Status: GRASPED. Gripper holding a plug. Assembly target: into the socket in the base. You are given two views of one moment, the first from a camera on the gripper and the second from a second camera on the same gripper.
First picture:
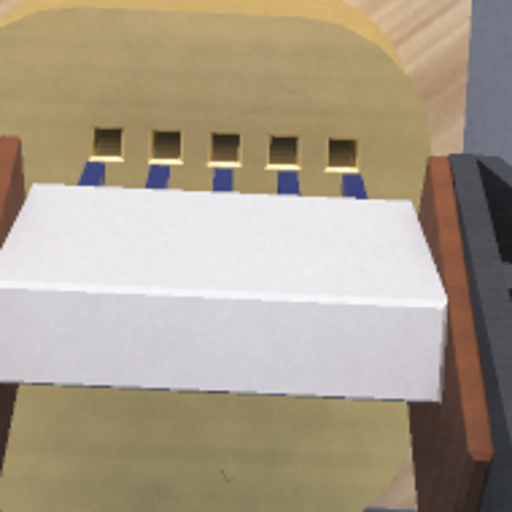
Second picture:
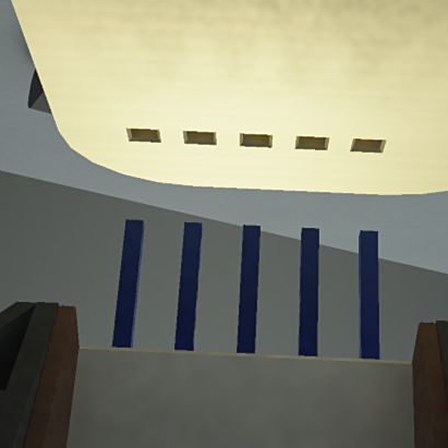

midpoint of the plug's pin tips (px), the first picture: (223, 177)
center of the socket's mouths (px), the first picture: (225, 149)
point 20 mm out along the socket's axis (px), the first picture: (220, 241)
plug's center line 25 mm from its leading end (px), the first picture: (215, 323)
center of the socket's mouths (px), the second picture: (255, 140)
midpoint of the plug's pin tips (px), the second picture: (251, 228)
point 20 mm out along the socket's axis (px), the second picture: (245, 366)
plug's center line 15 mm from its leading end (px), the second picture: (243, 407)
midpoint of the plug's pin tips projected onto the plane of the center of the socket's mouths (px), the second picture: (255, 142)
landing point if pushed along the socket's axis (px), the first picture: (225, 144)

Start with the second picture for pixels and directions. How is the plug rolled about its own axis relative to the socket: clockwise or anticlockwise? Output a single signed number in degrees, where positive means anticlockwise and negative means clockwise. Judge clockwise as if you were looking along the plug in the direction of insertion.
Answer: 0

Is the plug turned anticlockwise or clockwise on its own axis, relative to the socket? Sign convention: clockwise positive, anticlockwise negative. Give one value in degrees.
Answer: 0

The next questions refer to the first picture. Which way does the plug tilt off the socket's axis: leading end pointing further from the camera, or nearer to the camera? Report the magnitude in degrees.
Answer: 0°
